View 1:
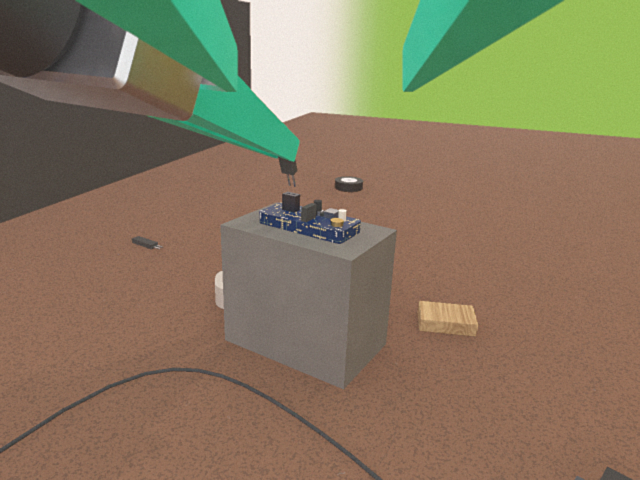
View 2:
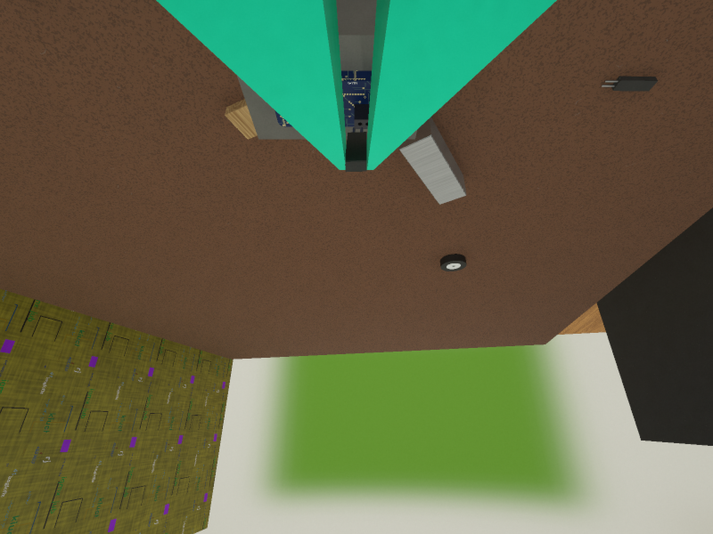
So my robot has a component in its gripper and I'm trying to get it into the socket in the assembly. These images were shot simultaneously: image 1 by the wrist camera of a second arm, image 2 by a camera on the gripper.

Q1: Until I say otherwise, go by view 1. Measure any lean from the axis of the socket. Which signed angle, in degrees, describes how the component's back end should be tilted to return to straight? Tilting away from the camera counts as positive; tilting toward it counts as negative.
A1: +18°
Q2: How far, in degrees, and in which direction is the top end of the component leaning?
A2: 10° to the left
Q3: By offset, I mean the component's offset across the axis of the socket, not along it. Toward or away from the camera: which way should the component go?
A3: Away from the camera
